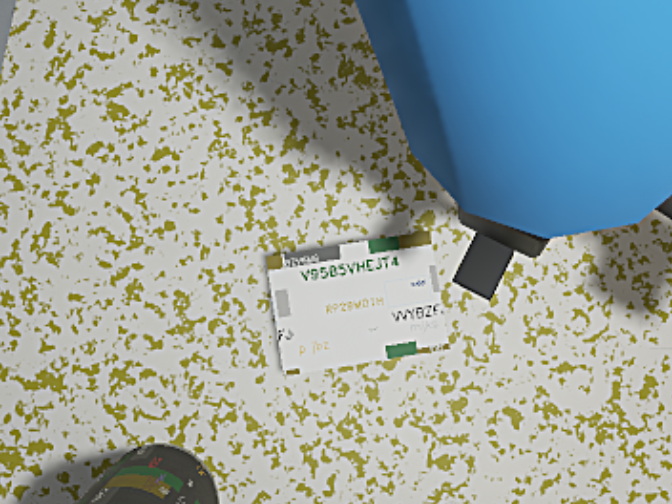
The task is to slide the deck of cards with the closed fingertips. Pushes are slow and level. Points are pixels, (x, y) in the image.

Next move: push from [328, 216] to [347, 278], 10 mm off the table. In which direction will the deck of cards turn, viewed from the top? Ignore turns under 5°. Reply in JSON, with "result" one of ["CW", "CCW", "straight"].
{"result": "straight"}
